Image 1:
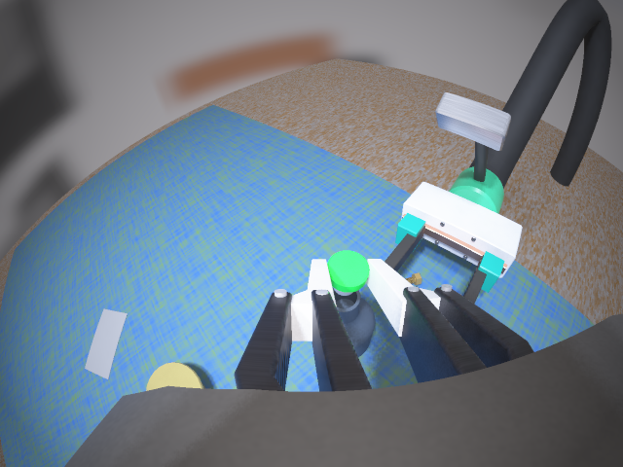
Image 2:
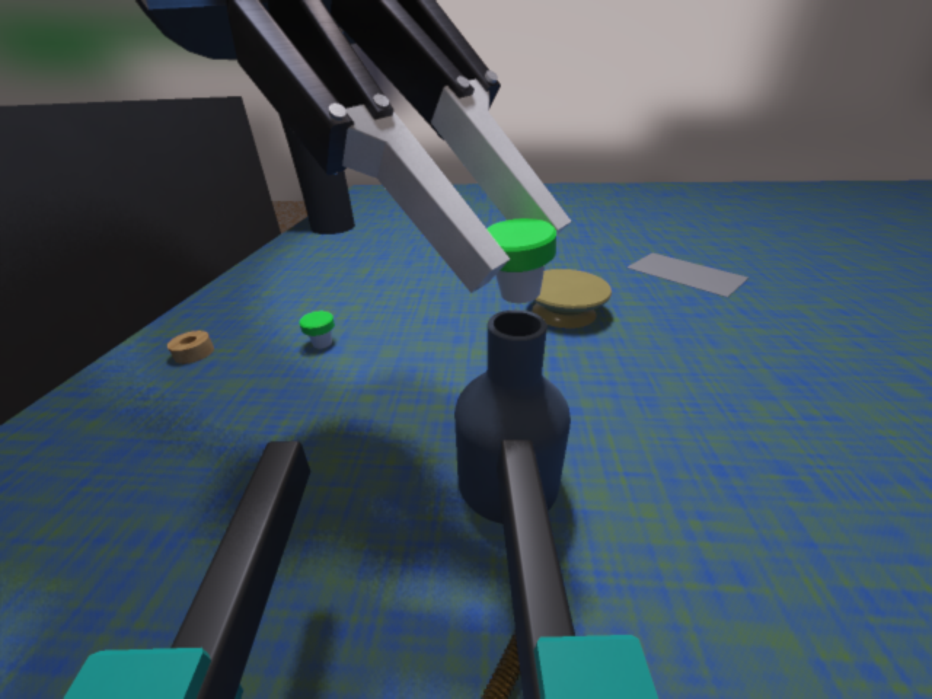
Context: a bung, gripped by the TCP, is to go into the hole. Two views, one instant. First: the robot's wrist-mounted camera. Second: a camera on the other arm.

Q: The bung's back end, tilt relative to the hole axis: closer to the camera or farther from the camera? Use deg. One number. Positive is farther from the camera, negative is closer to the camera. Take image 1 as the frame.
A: -1

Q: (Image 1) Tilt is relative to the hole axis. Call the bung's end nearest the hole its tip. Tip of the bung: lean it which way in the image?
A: Right

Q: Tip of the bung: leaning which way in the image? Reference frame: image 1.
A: Left

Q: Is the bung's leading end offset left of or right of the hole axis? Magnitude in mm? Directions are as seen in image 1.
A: Right, 0.4 mm

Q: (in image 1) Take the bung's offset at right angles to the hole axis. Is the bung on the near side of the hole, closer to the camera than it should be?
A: No

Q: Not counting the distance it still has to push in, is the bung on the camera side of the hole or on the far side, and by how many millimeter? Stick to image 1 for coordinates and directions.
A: On the far side, 1.1 mm.

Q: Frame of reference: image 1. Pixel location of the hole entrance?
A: (344, 296)

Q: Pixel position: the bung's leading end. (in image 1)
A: (344, 285)

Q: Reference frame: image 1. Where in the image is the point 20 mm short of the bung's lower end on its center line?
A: (348, 269)

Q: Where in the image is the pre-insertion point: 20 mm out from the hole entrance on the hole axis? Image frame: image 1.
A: (343, 282)

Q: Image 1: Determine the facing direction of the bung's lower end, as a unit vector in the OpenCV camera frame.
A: [0.00, 0.63, 0.77]

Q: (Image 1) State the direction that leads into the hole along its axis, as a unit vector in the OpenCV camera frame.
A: [0.12, 0.65, 0.75]

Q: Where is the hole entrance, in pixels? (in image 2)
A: (517, 323)

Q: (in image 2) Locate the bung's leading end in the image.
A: (520, 292)

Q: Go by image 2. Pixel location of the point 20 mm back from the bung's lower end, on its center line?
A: (518, 240)

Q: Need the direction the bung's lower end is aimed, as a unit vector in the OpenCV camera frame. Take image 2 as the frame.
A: [0.13, 0.79, 0.60]

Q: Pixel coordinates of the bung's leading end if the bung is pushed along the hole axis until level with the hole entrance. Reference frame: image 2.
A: (518, 325)

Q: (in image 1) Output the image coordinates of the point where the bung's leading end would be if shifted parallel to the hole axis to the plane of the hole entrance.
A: (344, 295)
